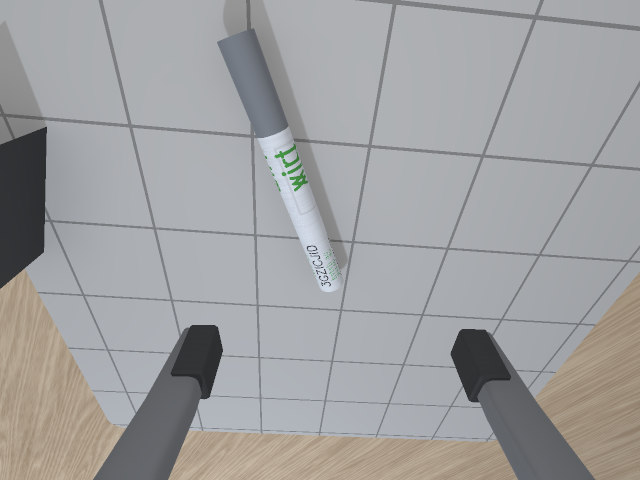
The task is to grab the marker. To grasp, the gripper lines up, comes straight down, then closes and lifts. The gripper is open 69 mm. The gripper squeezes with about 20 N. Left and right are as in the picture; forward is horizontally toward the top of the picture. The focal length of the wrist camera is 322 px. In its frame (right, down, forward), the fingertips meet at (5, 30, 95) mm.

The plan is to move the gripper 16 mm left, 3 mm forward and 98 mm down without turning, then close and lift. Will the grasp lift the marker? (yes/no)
yes

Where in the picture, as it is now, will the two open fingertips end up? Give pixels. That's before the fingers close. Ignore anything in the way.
(235, 186) and (363, 189)

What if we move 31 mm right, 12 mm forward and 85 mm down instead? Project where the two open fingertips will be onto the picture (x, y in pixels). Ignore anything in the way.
(322, 180) and (461, 183)

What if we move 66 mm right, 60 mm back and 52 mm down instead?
(388, 332) and (516, 334)

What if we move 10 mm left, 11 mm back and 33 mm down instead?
(221, 288) and (393, 291)

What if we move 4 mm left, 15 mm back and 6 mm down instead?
(221, 351) and (424, 354)
